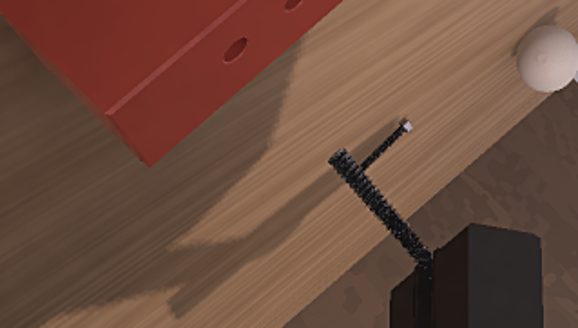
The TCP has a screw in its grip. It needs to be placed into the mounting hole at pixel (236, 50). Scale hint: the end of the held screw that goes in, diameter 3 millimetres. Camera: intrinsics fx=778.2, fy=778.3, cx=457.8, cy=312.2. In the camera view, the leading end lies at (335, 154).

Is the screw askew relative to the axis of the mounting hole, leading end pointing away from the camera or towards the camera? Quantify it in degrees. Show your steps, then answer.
Leading end at (335, 154)
10 mm back along its center line: (387, 214)
If it were straight, that would be at (391, 210)
The difference has a component of 0.6 px away from the camera
At about 1.02 px/mm, that's 0.6 / 1.02 = 0.6 mm
Its back end leans asin(0.6 / 10) = 3° that way, so its leading end points towards the camera
=> Towards, 3°
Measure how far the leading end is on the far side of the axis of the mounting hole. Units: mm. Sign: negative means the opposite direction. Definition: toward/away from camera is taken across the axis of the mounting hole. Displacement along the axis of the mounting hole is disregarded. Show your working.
Leading end at (335, 154), mounting hole at (236, 50)
Gap along the axis ≈ 13.8 mm
Pushed straight in, it lands at (258, 77)
Its miss has a component of 34.9 px away from the camera
Scale that way ≈ 3.27 px/mm
Offset = 34.9 / 3.27 = 10.7 mm
=> 10.7
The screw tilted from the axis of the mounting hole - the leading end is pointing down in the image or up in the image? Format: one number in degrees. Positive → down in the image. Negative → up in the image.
-5
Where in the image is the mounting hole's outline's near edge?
(231, 46)
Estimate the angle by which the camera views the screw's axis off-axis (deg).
80°
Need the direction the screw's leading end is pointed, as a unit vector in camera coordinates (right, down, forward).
[-0.65, -0.76, -0.08]
